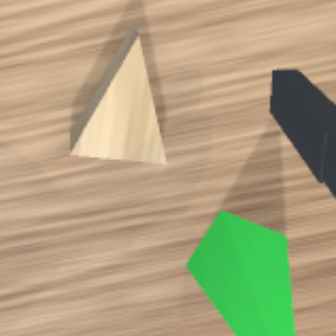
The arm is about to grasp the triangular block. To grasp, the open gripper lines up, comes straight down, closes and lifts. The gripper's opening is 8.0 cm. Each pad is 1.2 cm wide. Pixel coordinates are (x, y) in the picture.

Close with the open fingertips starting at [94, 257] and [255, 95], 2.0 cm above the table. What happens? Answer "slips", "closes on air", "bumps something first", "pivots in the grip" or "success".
closes on air
